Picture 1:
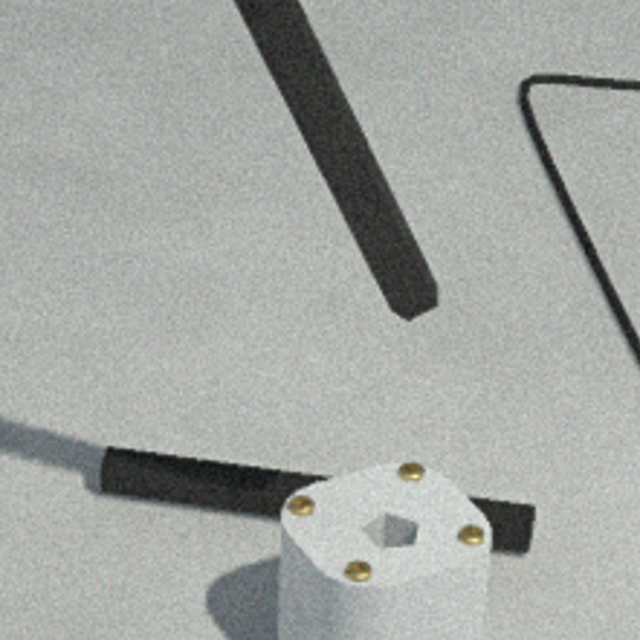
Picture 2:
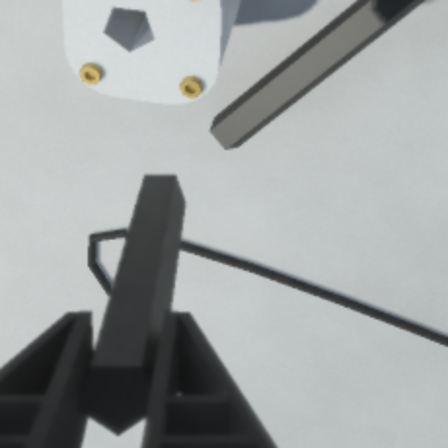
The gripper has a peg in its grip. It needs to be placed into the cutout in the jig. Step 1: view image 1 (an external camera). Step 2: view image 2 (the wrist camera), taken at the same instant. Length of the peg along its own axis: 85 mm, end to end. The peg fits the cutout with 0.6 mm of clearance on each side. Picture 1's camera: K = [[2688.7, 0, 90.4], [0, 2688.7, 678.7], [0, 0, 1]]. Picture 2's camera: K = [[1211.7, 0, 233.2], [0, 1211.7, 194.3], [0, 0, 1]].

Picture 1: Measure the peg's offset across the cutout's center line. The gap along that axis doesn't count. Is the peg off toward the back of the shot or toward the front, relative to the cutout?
Toward the back
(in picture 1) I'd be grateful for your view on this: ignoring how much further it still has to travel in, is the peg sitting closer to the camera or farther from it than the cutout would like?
farther
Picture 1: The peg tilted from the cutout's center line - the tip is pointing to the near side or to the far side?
Far side
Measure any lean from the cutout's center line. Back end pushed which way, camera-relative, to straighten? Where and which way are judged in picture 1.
Away from the camera.
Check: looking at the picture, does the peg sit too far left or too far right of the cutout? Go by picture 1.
Too far right
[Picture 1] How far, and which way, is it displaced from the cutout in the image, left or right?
1.9 mm right
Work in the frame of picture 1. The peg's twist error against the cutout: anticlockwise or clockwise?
The twist error is anticlockwise.
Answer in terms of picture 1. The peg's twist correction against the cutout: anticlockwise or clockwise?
The twist correction is clockwise.
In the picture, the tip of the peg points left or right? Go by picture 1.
right
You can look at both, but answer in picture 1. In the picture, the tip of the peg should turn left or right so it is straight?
left
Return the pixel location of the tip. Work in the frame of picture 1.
(416, 302)
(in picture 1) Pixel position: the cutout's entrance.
(391, 531)
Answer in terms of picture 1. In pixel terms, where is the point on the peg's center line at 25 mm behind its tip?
(362, 193)
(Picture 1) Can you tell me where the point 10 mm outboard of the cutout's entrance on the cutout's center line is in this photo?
(394, 486)
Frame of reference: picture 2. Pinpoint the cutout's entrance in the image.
(129, 28)
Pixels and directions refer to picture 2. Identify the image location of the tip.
(160, 194)
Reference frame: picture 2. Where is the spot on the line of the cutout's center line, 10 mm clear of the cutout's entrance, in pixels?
(117, 55)
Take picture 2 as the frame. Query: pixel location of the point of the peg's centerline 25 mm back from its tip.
(151, 236)
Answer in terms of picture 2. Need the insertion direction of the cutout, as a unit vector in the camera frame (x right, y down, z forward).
[0.16, -0.62, 0.77]
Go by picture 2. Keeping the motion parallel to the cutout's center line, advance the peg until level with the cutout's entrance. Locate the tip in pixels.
(198, 84)
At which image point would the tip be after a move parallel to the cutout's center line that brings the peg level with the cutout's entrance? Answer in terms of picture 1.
(405, 471)
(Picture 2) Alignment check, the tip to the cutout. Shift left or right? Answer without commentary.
Left
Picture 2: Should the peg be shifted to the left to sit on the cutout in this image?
Yes
